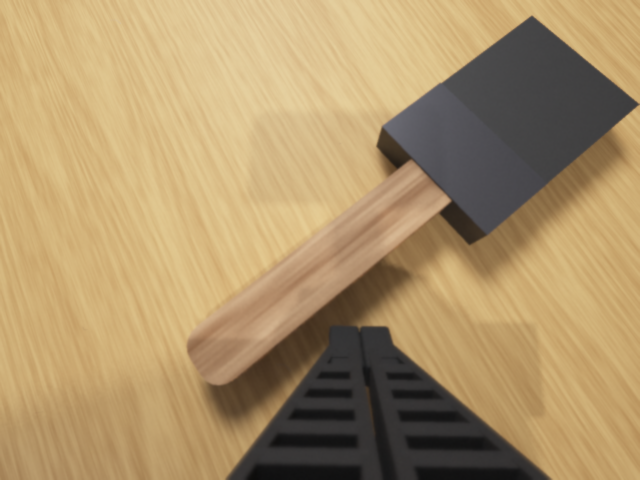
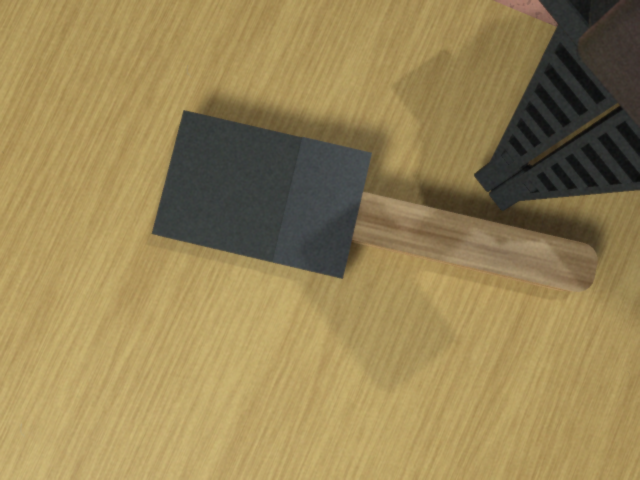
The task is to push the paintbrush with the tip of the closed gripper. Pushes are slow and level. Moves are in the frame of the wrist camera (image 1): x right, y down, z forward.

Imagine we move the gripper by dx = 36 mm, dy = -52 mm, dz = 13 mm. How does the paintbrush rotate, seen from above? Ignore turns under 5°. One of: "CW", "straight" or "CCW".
straight
